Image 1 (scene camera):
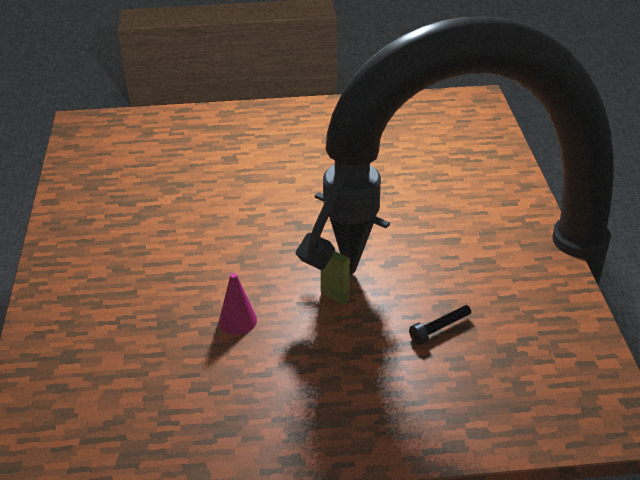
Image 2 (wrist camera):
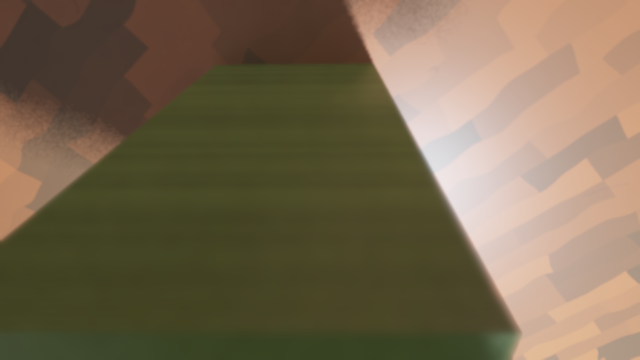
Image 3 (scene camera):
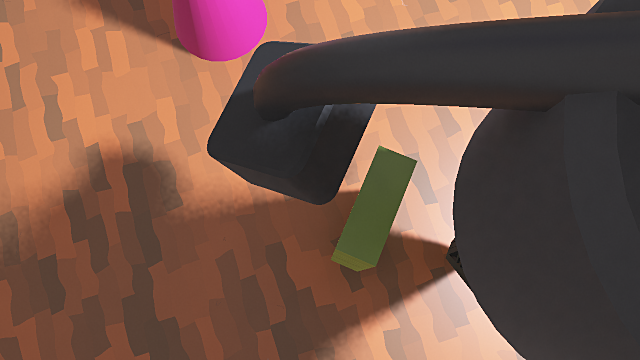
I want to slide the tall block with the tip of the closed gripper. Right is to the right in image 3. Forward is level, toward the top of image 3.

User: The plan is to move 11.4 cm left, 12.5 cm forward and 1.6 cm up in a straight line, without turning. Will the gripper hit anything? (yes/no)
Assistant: yes
